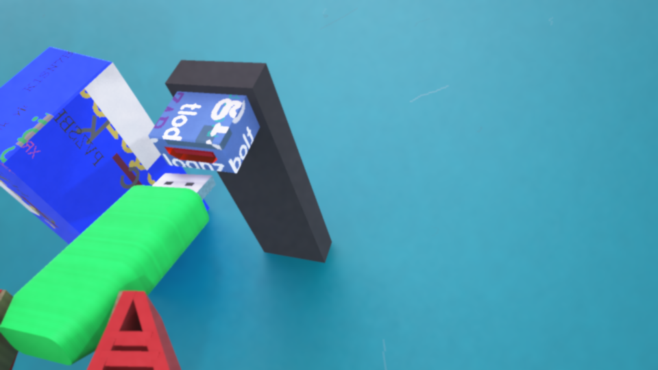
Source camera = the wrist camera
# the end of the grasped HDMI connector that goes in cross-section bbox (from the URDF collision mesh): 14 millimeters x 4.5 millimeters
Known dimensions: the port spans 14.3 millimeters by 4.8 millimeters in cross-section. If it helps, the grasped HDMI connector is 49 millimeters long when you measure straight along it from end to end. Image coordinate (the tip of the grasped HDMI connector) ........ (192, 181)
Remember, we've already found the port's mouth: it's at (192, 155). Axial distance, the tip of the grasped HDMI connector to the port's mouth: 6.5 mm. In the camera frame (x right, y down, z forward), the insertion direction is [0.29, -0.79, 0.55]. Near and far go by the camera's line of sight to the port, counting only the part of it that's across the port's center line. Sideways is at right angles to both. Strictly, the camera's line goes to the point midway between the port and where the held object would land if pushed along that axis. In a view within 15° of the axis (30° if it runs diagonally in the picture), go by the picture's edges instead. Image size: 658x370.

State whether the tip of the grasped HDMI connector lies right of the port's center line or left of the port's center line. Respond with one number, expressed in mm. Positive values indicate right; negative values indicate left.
3
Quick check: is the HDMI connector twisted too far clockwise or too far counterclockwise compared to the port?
counterclockwise
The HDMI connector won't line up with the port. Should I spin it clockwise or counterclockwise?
Spin it 5° clockwise.
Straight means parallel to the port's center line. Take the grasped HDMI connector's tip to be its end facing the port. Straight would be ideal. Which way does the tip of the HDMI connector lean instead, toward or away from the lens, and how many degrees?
Away from the lens, 13°
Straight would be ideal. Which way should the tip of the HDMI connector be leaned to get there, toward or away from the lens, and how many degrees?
Toward the lens, 13°
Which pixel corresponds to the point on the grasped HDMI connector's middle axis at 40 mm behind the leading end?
(74, 304)
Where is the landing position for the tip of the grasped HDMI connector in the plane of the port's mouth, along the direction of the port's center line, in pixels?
(203, 161)
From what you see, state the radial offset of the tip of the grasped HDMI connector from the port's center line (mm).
3 mm
